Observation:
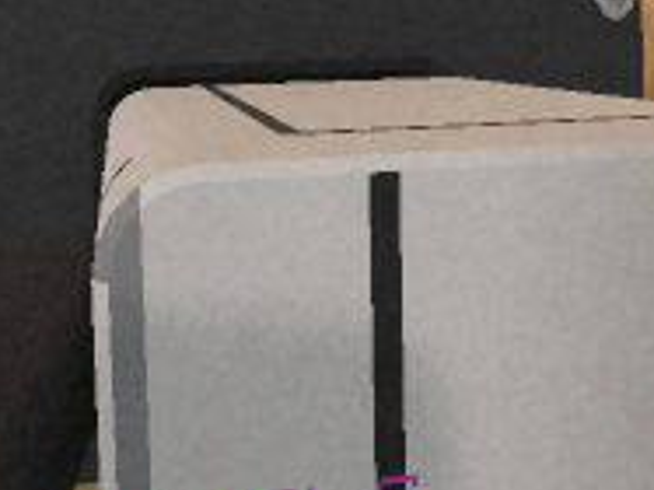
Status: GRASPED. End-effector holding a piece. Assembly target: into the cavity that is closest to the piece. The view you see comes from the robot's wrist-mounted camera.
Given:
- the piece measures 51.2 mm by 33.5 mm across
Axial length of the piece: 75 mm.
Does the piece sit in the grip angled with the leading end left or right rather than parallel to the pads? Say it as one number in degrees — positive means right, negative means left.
-13

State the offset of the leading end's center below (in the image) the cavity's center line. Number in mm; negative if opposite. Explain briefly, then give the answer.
Leading end at (309, 208), cavity at (289, 190)
Gap along the axis ≈ 15.4 mm
Pushed straight in, it lands at (289, 190)
Its miss has a component of 0.4 px up in the image
Scale that way ≈ 6.72 px/mm
Offset = 0.4 / 6.72 = 0.1 mm
So: -0.1
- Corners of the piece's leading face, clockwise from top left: (113, 95), (485, 81), (488, 311), (123, 344)
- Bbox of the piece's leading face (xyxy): [113, 81, 488, 344]
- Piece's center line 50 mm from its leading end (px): (430, 317)
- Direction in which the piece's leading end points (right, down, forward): [-0.20, -0.06, 0.98]
